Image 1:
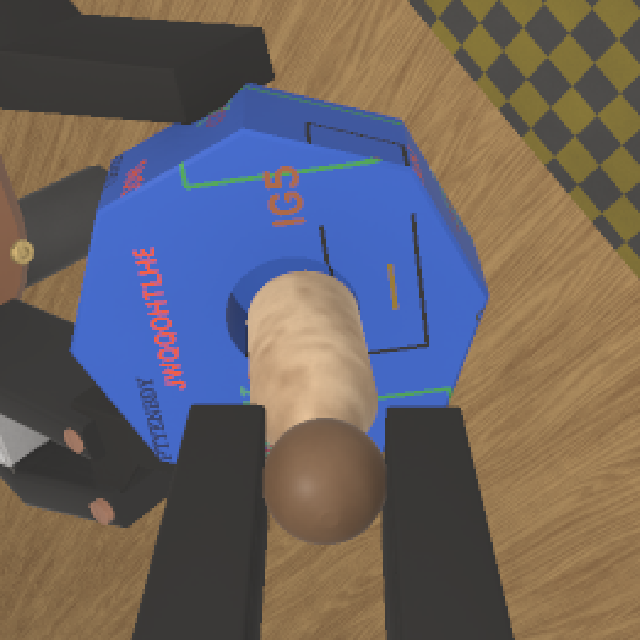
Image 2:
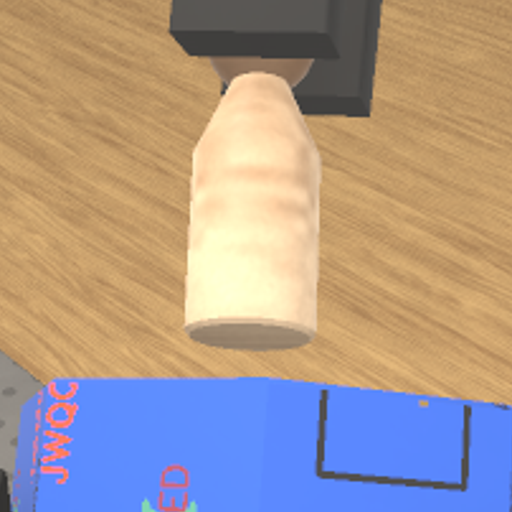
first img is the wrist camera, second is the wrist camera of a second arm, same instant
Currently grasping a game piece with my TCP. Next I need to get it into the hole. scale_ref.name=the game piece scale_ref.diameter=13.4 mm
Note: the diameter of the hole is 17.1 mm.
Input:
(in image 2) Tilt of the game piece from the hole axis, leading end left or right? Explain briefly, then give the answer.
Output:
Leading end at [250, 337]
30 mm back along its center line: [260, 63]
If it were straight, that would be at [271, 57]
The difference has a component of 10.3 px left
At about 9.38 px/mm, that's 10.3 / 9.38 = 1.1 mm
Its back end leans asin(1.1 / 30) = 2° that way, so its leading end points right
Answer: right

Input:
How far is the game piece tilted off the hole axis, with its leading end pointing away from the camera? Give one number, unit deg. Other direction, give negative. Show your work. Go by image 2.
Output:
Leading end at [250, 337]
30 mm back along its center line: [260, 63]
If it were straight, that would be at [271, 57]
The difference has a component of 6.1 px farther from the camera
At about 3.61 px/mm, that's 6.1 / 3.61 = 1.7 mm
Its back end leans asin(1.7 / 30) = 3° that way, so its leading end points closer to the camera
Answer: -3
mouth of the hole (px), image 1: [293, 316]
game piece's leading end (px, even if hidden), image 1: [303, 319]
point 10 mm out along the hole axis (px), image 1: [294, 359]
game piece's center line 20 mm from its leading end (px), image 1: [315, 409]
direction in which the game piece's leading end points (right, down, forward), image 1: [-0.08, -0.45, 0.89]
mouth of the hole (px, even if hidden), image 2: [285, 418]
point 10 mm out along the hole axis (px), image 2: [292, 318]
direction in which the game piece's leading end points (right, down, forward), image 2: [-0.03, 0.97, -0.24]
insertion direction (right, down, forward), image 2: [-0.07, 0.98, -0.19]
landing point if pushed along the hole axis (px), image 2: [243, 418]
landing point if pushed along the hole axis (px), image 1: [302, 285]

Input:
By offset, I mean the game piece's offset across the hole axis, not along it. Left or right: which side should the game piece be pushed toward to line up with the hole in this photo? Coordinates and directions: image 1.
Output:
left
